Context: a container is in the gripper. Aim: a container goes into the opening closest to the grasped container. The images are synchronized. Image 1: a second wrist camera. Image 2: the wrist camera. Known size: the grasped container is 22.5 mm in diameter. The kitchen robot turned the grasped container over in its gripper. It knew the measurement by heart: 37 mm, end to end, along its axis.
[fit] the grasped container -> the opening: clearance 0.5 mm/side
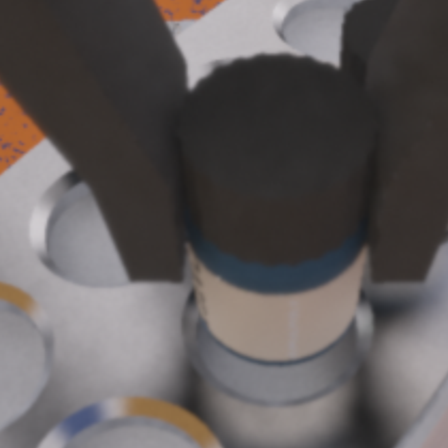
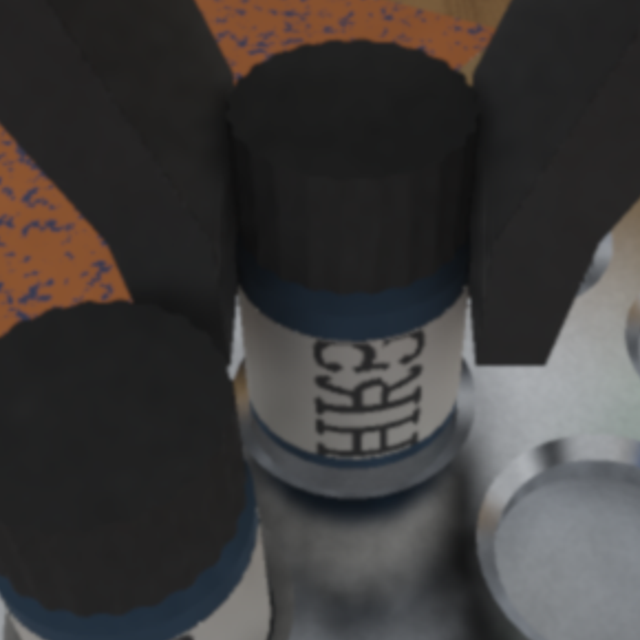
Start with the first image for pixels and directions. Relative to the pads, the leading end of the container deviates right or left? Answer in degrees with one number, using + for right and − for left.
0
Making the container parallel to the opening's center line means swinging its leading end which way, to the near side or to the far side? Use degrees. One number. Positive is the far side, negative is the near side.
-3
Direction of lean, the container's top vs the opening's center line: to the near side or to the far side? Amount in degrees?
3 deg to the near side
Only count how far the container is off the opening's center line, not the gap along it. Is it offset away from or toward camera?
Away
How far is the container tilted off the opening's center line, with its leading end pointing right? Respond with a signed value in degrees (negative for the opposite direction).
0
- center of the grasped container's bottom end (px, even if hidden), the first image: (277, 301)
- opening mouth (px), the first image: (277, 321)
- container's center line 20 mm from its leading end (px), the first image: (277, 217)
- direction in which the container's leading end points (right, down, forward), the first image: [0.00, 0.56, 0.83]
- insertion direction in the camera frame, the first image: [0.00, 0.60, 0.80]
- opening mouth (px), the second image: (353, 393)
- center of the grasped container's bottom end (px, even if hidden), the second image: (353, 398)
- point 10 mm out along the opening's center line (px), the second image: (353, 333)
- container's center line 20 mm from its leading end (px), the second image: (353, 260)
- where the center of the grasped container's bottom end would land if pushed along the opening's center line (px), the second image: (353, 408)
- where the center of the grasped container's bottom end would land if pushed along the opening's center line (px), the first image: (277, 308)
